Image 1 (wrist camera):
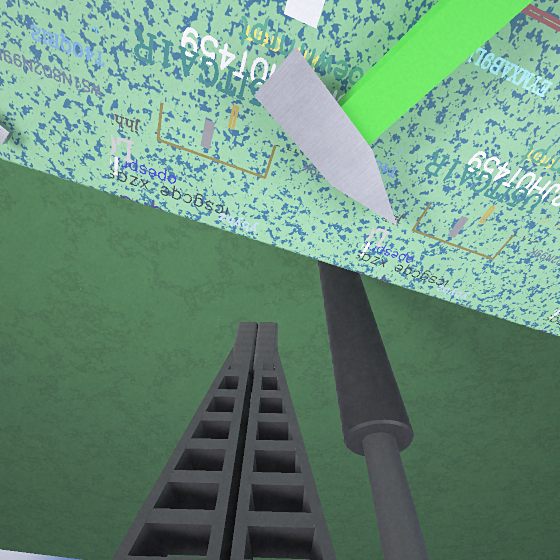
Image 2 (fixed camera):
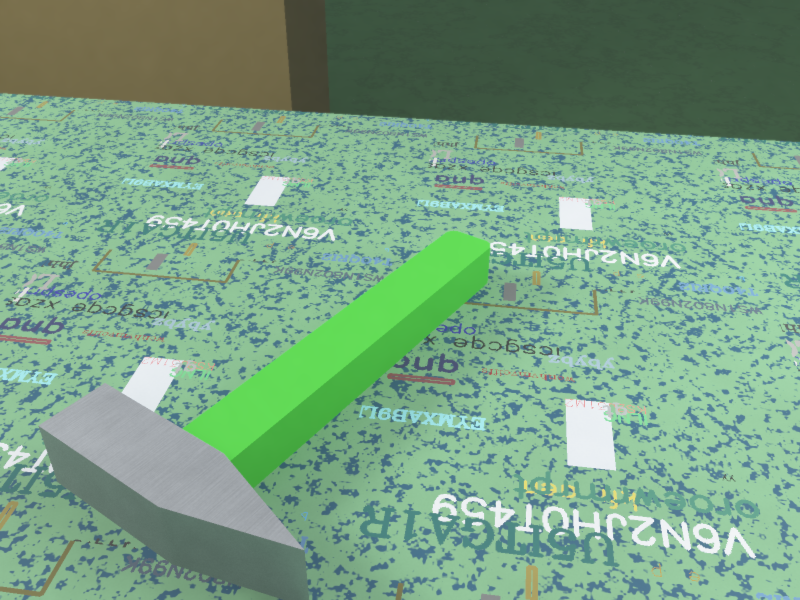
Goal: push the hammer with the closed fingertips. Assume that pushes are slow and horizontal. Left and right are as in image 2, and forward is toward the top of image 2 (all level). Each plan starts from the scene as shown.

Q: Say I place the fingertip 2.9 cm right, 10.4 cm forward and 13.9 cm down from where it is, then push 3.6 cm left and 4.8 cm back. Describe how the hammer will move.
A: It slides, and turns counterclockwise by about 30° (seen from above).

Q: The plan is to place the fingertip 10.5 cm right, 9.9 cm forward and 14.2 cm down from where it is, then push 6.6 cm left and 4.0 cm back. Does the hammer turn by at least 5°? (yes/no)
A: yes

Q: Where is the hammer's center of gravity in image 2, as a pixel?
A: (186, 467)

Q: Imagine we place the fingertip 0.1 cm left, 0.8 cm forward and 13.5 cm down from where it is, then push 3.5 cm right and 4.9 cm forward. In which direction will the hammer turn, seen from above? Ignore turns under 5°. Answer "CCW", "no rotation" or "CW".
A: no rotation

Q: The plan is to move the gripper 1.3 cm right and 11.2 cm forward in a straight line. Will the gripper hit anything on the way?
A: No.

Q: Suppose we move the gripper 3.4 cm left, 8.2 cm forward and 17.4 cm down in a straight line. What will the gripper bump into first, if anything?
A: The hammer
